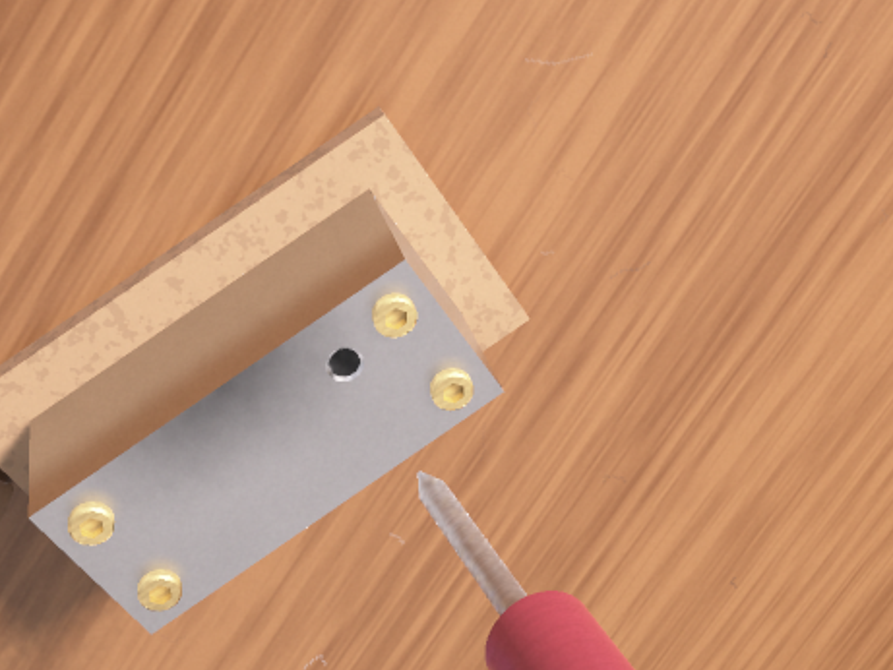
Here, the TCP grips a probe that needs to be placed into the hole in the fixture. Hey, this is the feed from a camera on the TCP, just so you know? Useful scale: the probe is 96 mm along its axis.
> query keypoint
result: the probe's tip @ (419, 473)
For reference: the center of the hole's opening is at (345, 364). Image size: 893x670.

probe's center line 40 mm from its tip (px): (548, 655)
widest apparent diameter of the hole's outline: 32 px
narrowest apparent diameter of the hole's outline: 27 px
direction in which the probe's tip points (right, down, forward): [-0.41, -0.35, 0.85]
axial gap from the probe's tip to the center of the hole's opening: 29.3 mm
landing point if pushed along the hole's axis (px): (373, 360)

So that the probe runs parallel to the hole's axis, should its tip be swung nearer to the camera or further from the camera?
nearer

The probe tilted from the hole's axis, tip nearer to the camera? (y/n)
no

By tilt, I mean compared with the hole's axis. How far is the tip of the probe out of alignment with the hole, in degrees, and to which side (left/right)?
6.8 degrees, left

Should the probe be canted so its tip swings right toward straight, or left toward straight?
Right

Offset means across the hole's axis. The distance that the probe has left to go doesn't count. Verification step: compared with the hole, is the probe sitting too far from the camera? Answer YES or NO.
YES

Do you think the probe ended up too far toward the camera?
No
